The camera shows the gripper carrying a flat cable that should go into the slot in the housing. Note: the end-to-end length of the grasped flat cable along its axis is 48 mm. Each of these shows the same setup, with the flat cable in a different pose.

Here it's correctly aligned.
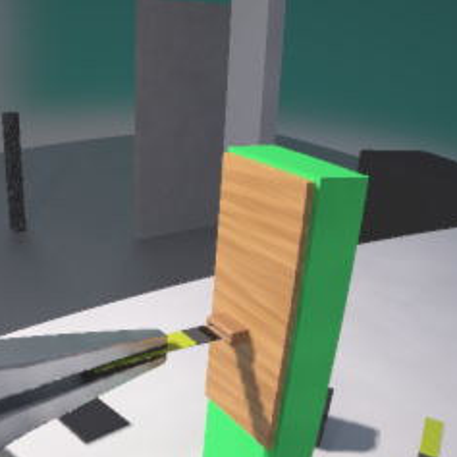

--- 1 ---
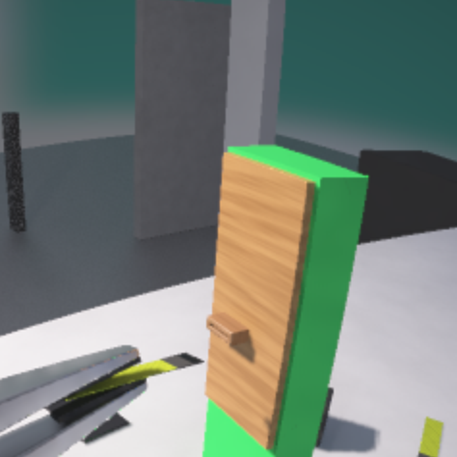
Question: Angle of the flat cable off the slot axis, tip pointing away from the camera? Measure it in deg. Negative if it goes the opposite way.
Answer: 1
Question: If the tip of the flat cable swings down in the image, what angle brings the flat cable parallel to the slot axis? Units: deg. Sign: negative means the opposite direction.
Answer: 0
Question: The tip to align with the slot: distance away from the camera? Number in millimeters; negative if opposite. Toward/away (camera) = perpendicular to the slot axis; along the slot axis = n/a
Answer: 9.0
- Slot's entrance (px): (218, 330)
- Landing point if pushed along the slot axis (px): (237, 346)

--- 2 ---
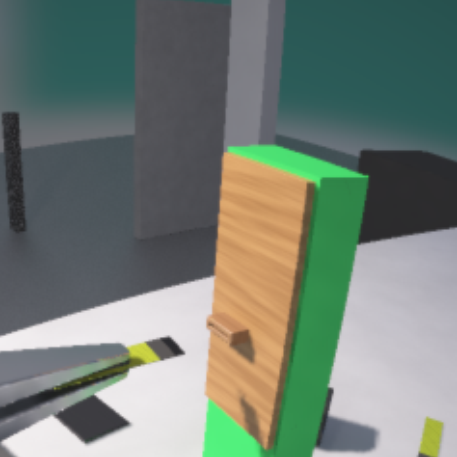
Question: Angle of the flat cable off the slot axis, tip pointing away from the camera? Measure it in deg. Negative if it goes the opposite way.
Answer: 0
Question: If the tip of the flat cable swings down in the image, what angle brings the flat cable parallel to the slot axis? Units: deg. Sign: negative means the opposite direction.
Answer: 0
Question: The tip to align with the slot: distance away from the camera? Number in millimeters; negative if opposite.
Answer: -4.3
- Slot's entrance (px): (218, 330)
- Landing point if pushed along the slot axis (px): (212, 336)

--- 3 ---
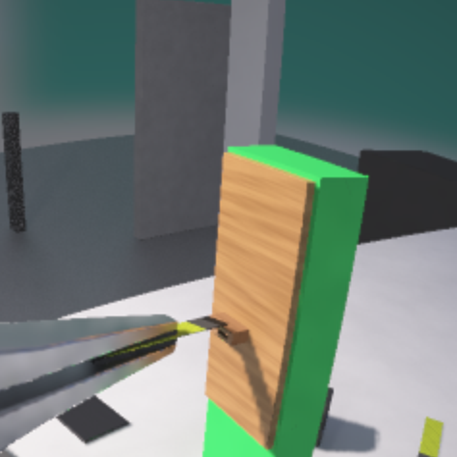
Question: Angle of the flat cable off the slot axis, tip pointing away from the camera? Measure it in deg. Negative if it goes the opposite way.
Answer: 7
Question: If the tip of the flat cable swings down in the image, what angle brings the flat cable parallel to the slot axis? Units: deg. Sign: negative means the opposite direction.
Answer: 1
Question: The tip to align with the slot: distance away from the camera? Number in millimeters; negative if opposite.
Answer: 3.1
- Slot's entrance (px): (218, 330)
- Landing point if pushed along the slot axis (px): (220, 319)
